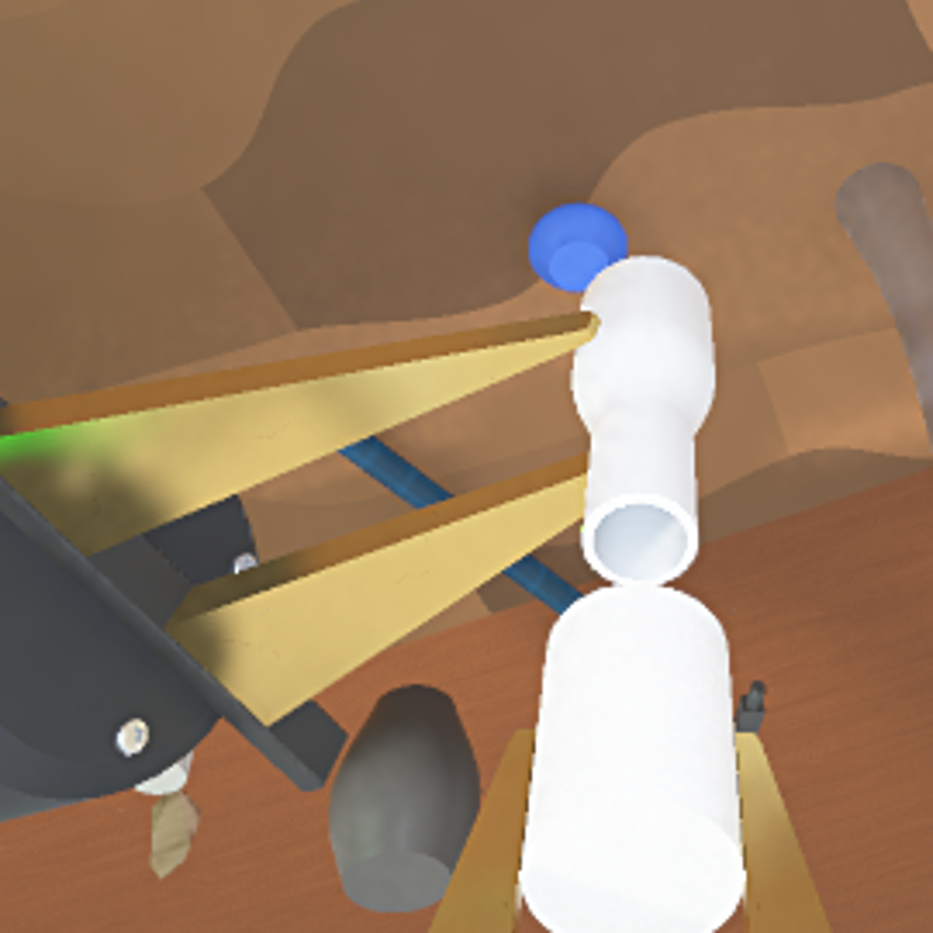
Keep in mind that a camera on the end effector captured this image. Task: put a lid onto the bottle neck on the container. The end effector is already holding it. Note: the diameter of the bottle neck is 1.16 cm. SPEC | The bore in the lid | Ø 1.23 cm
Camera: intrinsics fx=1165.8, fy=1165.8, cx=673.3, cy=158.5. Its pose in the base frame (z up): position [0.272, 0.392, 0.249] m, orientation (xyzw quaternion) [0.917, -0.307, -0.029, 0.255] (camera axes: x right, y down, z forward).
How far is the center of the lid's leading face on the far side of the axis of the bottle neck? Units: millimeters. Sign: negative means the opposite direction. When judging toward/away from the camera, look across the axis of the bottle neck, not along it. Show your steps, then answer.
Leading end at (637, 653), bottle neck at (640, 542)
Gap along the axis ≈ 9.5 mm
Pushed straight on, it lands at (639, 581)
Its miss has a component of 39.3 px further from the camera
Scale that way ≈ 7.96 px/mm
Offset = 39.3 / 7.96 = 4.9 mm
So: 4.9
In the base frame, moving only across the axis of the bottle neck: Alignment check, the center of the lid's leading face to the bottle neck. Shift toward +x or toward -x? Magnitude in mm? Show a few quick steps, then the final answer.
Move to the right ≈ 0.0 mm, along [0.79, -0.60, 0.10]
Move further from the camera ≈ -4.9 mm, along [-0.61, -0.78, 0.12]
x: 0.0 × 0.79 + -4.9 × -0.61 = 3.0 mm
So: +x, 3.0 mm
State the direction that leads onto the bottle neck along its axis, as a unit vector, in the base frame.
[0.00, -0.16, -0.99]
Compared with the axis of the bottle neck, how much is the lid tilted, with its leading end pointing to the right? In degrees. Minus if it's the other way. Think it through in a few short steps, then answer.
Leading end at (637, 653)
20 mm back along its center line: (633, 849)
If it were straight, that would be at (633, 850)
The difference has a component of 0.0 px to the left
At about 12.86 px/mm, that's 0.0 / 12.86 = 0.0 mm
Its rear end leans asin(0.0 / 20) = 0° that way
So: 0
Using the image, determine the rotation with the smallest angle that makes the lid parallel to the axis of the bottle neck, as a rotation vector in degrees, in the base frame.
[0, 0, 0]
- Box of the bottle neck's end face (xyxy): [582, 494, 697, 588]
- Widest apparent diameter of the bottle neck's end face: 116 px
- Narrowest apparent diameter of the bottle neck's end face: 93 px
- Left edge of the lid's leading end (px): (547, 652)
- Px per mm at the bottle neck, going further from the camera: 8.1
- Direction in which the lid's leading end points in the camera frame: [-0.01, -0.37, 0.93]
